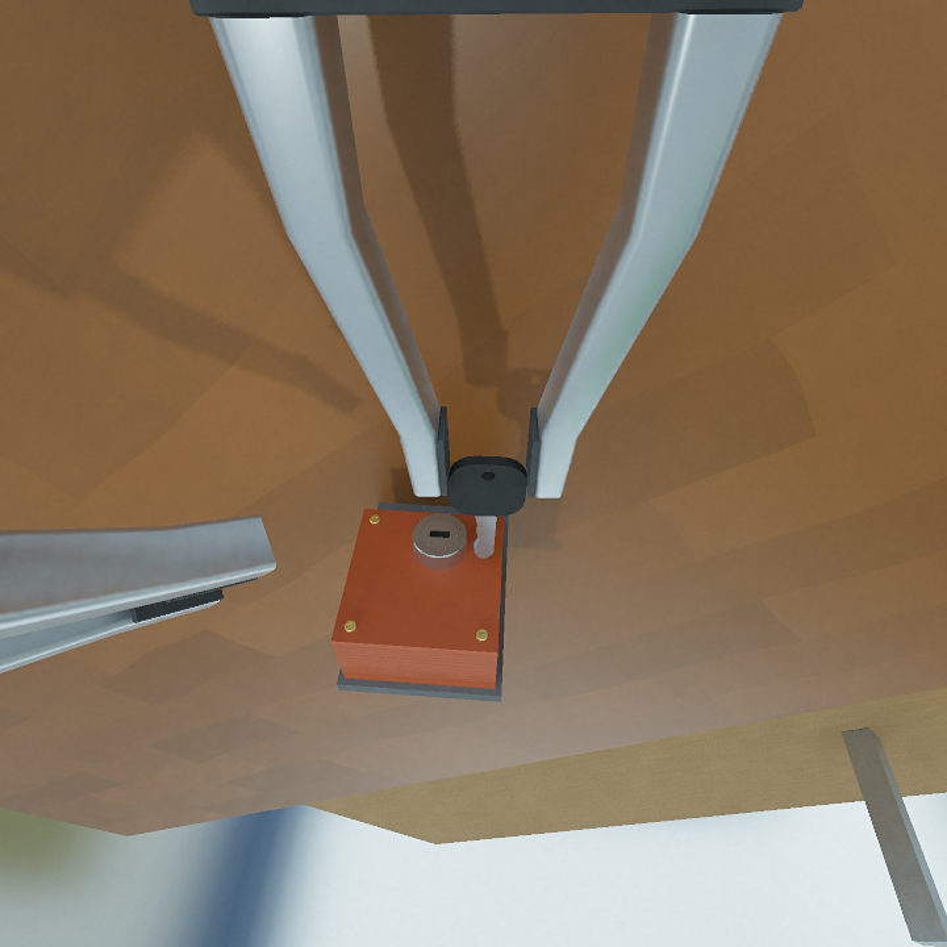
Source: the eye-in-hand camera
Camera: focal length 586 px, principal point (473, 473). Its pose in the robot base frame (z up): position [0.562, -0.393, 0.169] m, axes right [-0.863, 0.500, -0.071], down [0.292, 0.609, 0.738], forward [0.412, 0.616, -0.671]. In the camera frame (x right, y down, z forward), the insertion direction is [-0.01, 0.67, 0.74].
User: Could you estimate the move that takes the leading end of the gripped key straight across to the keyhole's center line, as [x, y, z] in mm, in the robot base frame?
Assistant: [14.1, -8.3, -8.8]

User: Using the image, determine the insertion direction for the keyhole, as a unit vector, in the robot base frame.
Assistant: [0.51, 0.86, 0.00]

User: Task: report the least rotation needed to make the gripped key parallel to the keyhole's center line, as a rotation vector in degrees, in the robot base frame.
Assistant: [-1, 0, 1]

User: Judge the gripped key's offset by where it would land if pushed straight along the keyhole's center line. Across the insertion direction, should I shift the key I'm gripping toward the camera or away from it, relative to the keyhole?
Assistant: I should shift it away from the camera.

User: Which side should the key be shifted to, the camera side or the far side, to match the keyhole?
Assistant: The far side, 10.4 mm.

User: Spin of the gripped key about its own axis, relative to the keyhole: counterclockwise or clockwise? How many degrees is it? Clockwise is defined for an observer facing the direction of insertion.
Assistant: counterclockwise, 2.6 degrees

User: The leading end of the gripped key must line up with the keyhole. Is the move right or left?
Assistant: left

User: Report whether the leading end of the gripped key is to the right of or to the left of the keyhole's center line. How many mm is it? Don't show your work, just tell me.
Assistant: right, 15.4 mm

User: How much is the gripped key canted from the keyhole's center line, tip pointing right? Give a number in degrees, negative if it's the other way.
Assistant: -1.2

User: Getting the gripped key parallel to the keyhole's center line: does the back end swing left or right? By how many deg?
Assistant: left, 1.2 degrees

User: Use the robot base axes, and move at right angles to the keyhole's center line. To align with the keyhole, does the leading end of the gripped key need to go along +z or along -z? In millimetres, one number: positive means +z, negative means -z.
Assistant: -8.8

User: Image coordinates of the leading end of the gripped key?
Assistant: (483, 555)

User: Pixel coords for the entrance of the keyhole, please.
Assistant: (439, 534)

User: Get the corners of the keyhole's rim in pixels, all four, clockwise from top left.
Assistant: (430, 530), (450, 531), (449, 538), (429, 536)

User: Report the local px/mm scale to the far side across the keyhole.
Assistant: 2.2

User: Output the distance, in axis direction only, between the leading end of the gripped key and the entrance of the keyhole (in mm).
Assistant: 1.1 mm

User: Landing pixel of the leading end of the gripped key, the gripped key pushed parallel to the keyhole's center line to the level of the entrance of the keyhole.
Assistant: (482, 557)

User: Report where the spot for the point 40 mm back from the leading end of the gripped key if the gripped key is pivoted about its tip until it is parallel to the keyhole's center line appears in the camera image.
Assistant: (485, 479)

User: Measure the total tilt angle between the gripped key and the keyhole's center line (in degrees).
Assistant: 1.3 degrees
